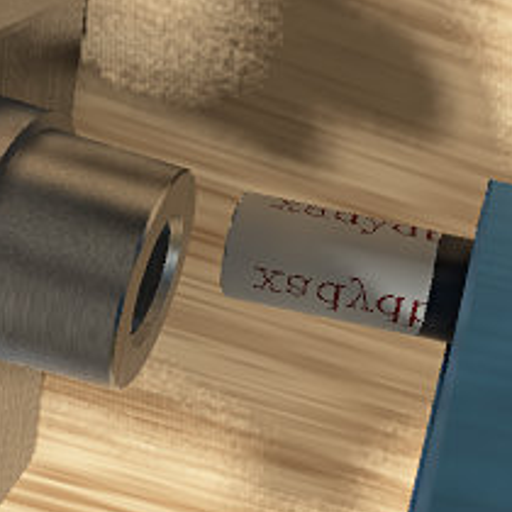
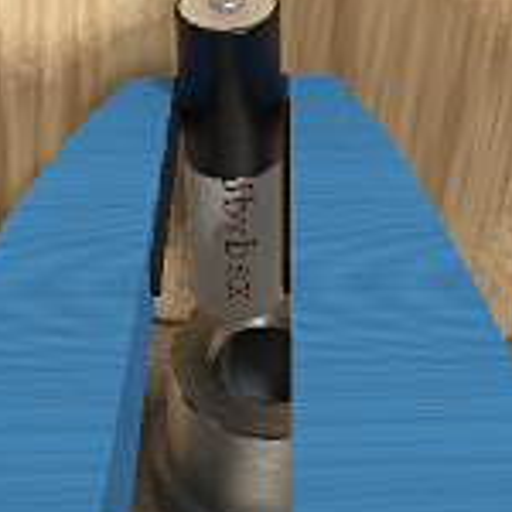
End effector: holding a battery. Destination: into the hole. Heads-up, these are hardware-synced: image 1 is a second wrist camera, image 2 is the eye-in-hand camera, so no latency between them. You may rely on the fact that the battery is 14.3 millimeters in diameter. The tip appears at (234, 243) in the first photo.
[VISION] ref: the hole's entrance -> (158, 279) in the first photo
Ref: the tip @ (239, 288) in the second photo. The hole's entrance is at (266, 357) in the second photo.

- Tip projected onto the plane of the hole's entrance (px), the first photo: (179, 227)
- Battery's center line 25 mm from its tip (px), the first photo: (420, 282)
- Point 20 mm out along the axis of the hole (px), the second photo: (276, 253)
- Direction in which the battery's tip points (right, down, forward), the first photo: [-0.98, -0.21, -0.05]
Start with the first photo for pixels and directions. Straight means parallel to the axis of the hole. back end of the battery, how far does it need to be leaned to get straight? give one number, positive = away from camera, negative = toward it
+3°
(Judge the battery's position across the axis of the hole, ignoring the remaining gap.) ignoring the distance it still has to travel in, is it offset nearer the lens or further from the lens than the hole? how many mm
further from the lens, 2.8 mm
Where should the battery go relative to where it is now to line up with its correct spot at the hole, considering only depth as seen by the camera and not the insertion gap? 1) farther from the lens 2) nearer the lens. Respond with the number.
2
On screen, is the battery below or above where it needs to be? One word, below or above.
above
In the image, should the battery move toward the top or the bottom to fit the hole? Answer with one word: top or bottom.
bottom
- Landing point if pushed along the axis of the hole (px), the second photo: (236, 325)
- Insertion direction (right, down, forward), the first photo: [-0.95, -0.29, -0.10]
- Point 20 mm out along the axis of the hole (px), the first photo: (310, 323)
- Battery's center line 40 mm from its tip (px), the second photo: (229, 66)
